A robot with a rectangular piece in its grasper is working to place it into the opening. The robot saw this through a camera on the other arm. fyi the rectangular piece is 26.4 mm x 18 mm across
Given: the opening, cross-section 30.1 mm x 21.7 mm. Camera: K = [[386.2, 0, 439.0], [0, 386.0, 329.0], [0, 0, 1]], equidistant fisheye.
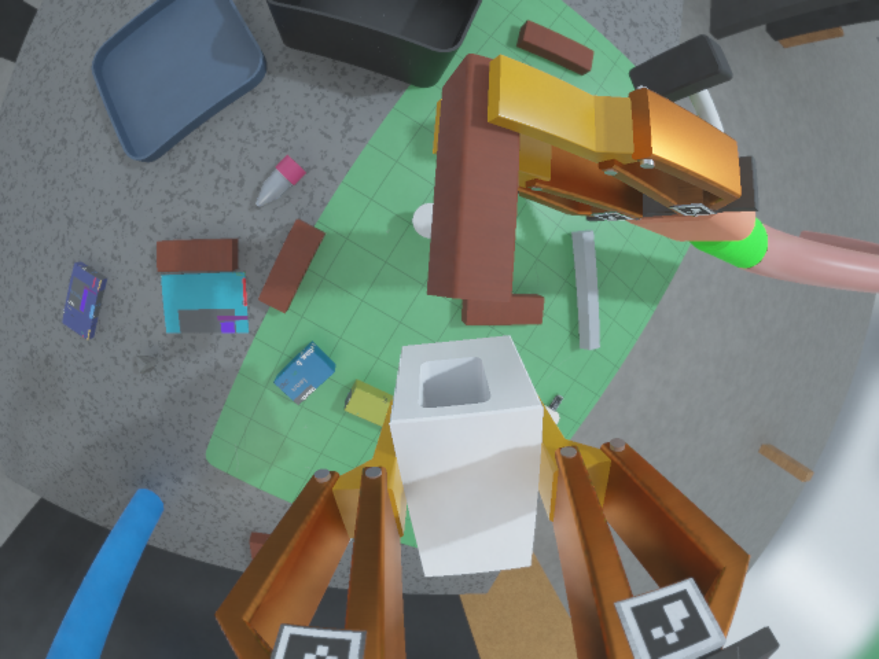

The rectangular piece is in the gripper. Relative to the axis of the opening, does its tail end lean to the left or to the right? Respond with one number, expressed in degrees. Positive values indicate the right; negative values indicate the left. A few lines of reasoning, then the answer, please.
Tip at (465, 298)
50 mm back along its center line: (476, 140)
If it were straight, that would be at (450, 128)
The difference has a component of 27.6 px to the right
At about 3.4 px/mm, that's 27.6 / 3.4 = 8.1 mm
Its tail end leans asin(8.1 / 50) = 9° that way, so its tip points to the left
Answer: 9
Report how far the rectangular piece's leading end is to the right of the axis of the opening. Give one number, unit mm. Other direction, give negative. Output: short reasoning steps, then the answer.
Tip at (465, 298), opening at (452, 379)
Gap along the axis ≈ 26.5 mm
Pushed straight in, it lands at (471, 375)
Its miss has a component of 19.4 px to the right
Scale that way ≈ 3.08 px/mm
Offset = 19.4 / 3.08 = 6.3 mm
Answer: 6.3
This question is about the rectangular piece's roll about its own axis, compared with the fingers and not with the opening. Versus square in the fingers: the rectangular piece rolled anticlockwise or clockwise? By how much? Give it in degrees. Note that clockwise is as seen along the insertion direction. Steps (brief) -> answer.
Across its tip, its midline runs from (437, 296) to (492, 299)
Square in the fingers, that would run from (439, 296) to (490, 299)
So it's rolled about 10° clockwise
Answer: clockwise, 10 degrees
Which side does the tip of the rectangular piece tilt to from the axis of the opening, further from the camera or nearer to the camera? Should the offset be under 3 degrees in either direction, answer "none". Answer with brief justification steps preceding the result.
If it were straight, the rectangular piece would be seen about 72° from end-on
It's seen about 89° from end-on
Its tail end leans 89 - 72 = 17° further from the camera, so its tip points nearer to the camera
Answer: nearer
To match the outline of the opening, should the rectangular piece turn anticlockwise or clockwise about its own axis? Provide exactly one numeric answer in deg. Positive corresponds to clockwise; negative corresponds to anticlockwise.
17
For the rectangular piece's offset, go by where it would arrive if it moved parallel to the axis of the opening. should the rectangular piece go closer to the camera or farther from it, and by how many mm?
closer to the camera, 2.0 mm
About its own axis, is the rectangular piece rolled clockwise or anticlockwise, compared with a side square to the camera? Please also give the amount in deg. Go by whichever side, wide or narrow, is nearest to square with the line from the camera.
anticlockwise, 22 degrees
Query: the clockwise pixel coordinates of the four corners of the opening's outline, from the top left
(420, 362), (480, 356), (492, 401), (418, 409)
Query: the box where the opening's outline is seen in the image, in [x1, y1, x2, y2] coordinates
[418, 356, 492, 409]
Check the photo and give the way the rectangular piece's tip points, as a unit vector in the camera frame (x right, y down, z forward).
[-0.07, 0.99, 0.11]
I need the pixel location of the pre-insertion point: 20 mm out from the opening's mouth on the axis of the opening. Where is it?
(447, 322)
